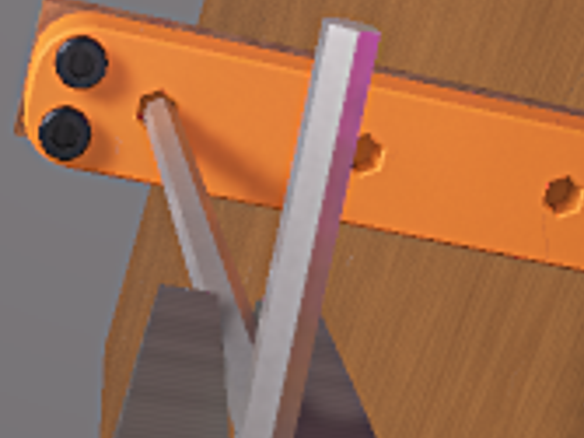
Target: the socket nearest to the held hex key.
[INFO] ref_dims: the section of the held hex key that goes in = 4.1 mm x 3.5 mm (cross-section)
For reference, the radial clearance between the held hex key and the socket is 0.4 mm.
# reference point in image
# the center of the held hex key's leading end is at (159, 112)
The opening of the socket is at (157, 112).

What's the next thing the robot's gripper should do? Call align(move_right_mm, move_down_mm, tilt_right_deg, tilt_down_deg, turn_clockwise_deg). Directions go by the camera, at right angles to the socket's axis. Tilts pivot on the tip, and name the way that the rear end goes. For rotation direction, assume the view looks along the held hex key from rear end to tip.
align(-0.2, 0.0, -1, -2, 2)
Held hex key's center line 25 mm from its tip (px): (180, 175)
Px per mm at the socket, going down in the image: 8.1
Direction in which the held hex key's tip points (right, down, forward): [-0.12, -0.10, 0.99]
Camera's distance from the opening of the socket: 18.6 cm
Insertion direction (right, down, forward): [-0.11, -0.07, 0.99]
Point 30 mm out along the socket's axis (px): (179, 180)

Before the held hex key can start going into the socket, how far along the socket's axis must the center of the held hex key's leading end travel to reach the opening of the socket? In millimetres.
Hard to tell when looking along the axis: probably 0 to 14 mm. A side view would help.
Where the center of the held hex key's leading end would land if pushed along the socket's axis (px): (159, 112)
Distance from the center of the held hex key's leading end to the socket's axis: 0 mm
